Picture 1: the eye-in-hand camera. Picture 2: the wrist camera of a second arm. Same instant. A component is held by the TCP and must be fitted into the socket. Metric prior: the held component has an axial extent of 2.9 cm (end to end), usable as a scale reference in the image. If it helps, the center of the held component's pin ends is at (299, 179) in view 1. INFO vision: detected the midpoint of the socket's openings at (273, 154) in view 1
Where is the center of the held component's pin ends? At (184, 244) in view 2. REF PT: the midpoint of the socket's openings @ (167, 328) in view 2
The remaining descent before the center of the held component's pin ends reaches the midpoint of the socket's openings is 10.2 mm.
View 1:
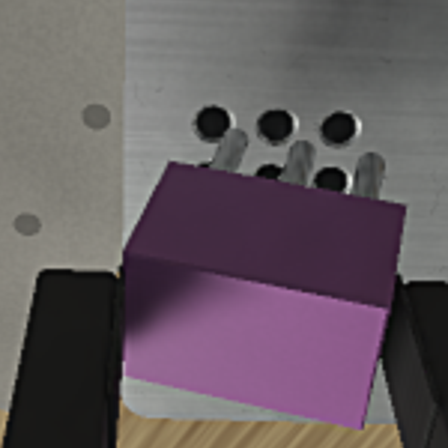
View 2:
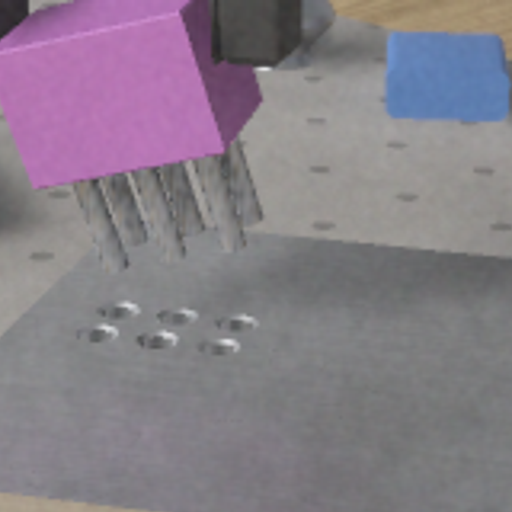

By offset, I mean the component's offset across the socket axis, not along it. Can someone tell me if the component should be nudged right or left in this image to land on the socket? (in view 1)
It should be nudged left.
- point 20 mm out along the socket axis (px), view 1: (287, 243)
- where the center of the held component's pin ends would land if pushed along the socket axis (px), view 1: (291, 137)
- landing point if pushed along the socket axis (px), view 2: (188, 322)
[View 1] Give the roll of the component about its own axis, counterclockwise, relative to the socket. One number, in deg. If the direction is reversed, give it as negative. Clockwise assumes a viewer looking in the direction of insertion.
0
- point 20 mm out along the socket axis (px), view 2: (158, 170)
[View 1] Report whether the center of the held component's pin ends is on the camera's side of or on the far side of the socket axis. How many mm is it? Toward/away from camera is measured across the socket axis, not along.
camera's side, 2.0 mm
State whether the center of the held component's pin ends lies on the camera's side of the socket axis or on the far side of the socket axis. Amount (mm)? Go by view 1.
camera's side, 2.0 mm
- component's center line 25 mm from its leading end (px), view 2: (114, 42)
